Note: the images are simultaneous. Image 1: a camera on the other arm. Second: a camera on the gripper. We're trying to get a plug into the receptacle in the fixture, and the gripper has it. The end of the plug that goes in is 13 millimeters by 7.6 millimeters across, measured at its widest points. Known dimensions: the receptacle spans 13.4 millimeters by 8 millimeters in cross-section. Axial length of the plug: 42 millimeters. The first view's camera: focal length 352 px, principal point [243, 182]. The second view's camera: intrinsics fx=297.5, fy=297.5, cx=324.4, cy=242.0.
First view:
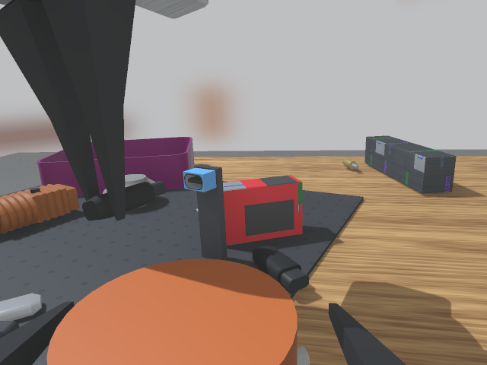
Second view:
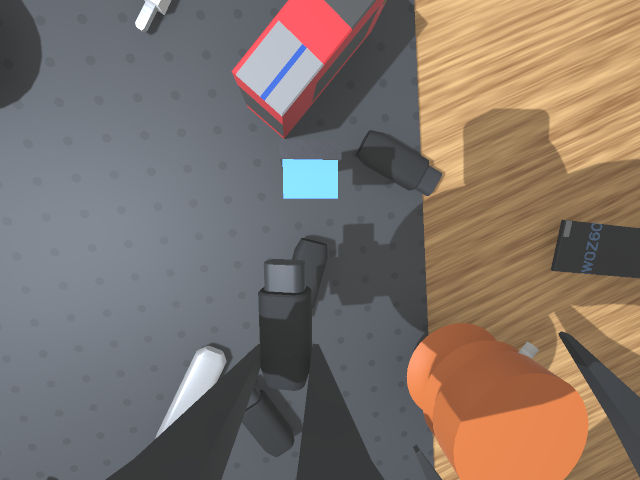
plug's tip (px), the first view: [158, 188]
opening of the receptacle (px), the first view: [193, 181]
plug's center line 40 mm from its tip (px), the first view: [93, 210]
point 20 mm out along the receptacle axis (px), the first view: [168, 190]
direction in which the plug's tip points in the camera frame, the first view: [0.58, -0.24, 0.78]
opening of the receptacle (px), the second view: [309, 198]
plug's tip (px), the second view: [284, 261]
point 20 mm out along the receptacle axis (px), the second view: [309, 261]
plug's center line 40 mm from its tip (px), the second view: [286, 377]
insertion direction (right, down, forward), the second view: [0.00, -0.99, -0.15]
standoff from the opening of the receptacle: 20 mm
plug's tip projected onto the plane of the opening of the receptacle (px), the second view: [283, 198]
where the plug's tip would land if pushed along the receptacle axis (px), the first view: [183, 180]
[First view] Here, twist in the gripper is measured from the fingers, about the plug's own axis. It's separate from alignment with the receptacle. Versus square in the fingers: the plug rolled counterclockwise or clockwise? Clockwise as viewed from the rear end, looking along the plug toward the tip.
counterclockwise
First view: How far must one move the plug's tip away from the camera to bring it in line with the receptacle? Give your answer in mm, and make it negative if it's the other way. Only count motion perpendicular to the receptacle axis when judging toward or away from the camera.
-8
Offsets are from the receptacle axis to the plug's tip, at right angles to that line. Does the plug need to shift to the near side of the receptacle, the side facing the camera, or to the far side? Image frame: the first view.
near
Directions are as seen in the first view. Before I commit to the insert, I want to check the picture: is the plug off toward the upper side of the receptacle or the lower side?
It's off toward the upper side in the picture.
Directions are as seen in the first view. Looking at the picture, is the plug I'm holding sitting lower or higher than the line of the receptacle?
higher
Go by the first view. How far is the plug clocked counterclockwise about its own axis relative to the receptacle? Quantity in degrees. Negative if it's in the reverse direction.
17
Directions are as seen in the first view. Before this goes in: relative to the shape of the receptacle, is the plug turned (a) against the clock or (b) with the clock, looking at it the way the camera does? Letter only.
a
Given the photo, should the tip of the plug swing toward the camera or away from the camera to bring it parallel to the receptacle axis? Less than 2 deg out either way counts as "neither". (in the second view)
neither
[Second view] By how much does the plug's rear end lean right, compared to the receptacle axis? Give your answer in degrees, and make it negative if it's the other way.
0
